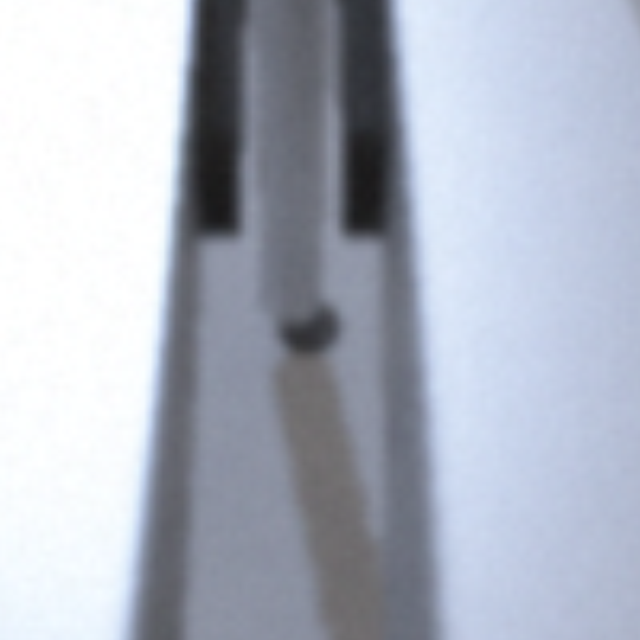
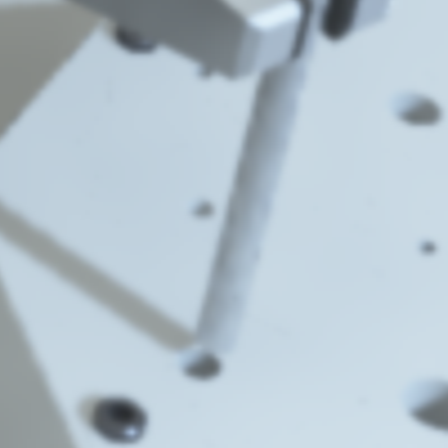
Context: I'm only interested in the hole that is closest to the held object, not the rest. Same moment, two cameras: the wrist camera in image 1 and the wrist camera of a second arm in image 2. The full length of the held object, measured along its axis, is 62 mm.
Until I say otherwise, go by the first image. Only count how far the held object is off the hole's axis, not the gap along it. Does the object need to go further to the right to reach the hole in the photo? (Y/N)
Y

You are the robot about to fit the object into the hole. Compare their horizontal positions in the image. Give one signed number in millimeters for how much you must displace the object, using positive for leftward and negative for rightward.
-1.3 mm

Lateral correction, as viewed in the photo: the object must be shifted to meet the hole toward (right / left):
Right

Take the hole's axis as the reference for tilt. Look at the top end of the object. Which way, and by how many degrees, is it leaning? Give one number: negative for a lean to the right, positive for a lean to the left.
-2°

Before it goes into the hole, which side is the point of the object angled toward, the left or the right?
It's angled toward the left.
